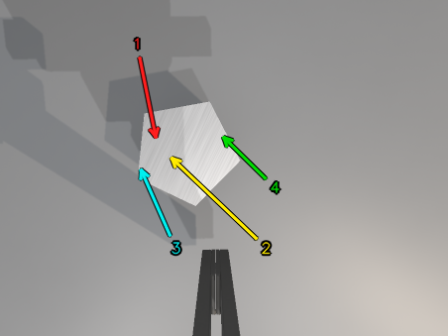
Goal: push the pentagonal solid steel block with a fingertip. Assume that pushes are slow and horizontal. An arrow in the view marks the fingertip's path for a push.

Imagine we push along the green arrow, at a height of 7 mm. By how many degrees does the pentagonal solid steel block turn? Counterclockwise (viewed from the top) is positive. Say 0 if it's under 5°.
26
